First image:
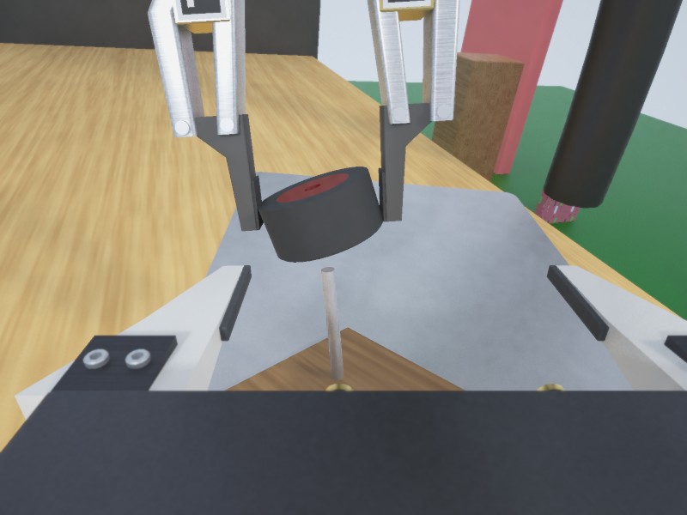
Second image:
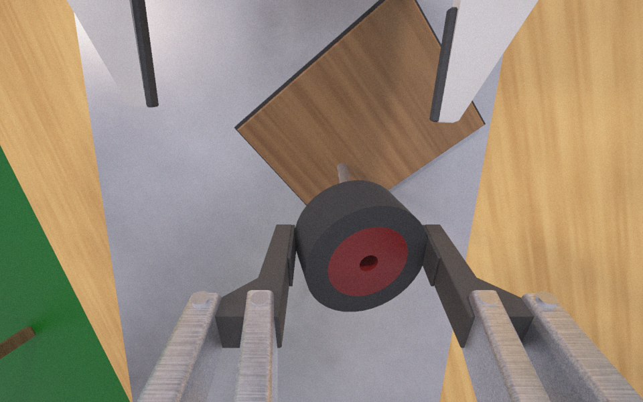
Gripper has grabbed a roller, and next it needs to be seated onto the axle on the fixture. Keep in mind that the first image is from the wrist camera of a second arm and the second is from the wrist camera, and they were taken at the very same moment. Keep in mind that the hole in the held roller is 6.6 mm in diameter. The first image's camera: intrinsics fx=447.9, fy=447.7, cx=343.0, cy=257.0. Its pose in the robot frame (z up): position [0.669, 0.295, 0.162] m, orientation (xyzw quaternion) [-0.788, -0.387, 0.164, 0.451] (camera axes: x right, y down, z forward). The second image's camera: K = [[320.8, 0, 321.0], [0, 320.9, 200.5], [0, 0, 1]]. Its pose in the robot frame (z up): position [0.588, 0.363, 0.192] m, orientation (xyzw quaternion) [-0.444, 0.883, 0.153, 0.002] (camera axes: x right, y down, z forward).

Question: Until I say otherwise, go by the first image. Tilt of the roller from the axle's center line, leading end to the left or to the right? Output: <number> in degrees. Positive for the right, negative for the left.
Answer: +14

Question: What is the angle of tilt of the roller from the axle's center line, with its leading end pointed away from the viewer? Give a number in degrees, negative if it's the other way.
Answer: -1

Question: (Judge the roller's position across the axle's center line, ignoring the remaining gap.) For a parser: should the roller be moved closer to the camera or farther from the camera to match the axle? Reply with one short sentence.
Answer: It should be moved closer to the camera.
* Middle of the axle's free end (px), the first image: (327, 269)
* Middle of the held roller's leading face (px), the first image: (330, 236)
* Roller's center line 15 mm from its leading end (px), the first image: (317, 201)
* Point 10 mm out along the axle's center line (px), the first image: (325, 246)
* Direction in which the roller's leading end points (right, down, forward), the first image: [0.31, 0.88, 0.35]
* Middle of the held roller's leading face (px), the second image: (348, 230)
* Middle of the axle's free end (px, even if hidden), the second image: (350, 210)
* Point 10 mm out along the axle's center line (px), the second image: (353, 223)
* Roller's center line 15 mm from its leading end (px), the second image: (362, 253)
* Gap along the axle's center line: 13 mm
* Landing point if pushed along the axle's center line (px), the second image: (345, 214)
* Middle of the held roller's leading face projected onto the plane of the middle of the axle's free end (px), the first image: (332, 267)

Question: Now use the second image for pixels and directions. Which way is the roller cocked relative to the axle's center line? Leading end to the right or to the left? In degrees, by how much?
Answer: Left, 14°

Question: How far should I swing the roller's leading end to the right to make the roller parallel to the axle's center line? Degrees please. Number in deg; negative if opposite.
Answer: +14
